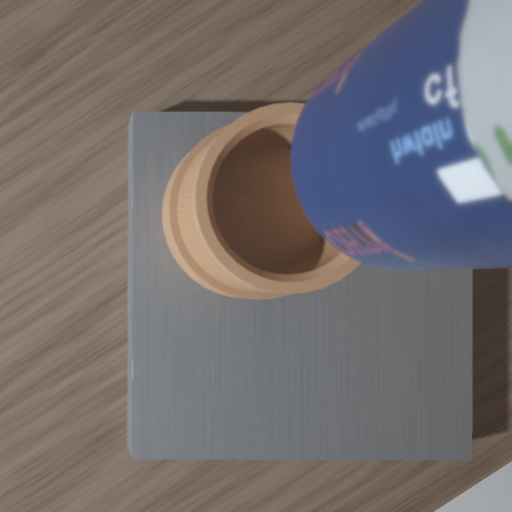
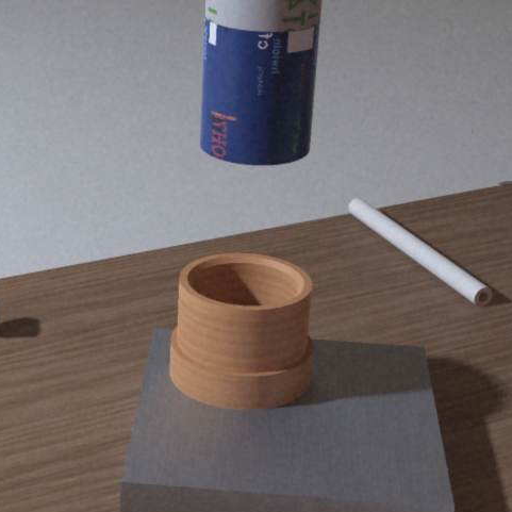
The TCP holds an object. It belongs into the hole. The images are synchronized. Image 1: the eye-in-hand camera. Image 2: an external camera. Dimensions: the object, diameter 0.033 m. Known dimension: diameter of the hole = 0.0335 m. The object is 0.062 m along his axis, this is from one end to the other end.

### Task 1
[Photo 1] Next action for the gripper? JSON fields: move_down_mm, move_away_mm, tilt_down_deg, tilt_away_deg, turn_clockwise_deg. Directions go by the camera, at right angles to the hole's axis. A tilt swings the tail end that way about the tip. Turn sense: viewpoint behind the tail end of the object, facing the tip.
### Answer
{"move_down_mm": -0.1, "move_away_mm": -0.2, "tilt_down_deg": 0, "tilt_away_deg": 0, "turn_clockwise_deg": 0}
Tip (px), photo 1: (401, 158)
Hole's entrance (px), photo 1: (290, 198)
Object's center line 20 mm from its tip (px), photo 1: (495, 125)
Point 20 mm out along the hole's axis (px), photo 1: (329, 183)
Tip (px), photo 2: (254, 147)
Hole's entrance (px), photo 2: (245, 280)
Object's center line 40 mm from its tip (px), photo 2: (262, 15)
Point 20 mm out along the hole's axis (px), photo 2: (249, 221)
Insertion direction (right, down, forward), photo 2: [-0.03, 0.90, 0.43]
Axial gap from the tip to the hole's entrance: 44.0 mm
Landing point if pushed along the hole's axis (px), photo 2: (246, 280)
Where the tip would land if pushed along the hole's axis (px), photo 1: (291, 198)
